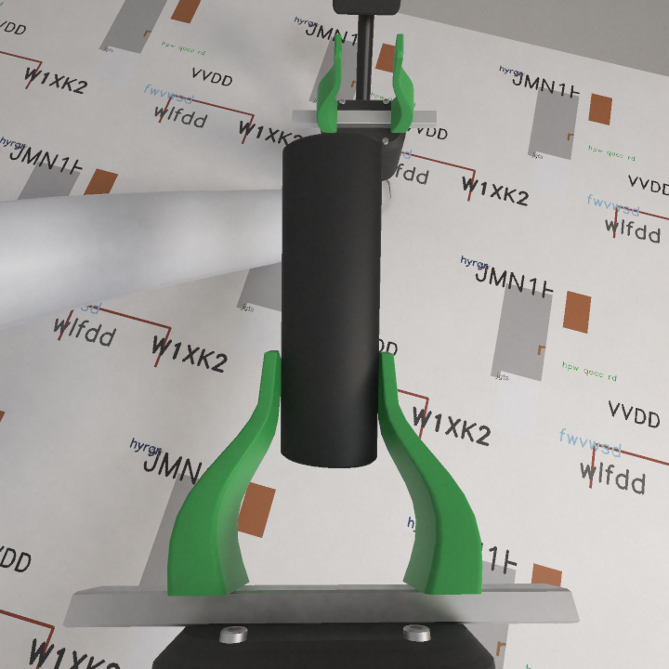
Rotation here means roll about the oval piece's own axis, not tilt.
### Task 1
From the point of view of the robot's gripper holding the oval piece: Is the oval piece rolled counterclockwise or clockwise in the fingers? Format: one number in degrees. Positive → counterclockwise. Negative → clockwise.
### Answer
12

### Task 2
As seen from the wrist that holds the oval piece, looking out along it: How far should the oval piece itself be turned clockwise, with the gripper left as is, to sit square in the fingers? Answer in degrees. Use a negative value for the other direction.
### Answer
12

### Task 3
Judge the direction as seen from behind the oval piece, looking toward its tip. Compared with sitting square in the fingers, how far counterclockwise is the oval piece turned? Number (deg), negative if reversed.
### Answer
12

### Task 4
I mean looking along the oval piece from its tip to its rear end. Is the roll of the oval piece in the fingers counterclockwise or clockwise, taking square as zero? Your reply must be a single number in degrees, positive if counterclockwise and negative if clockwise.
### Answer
-12
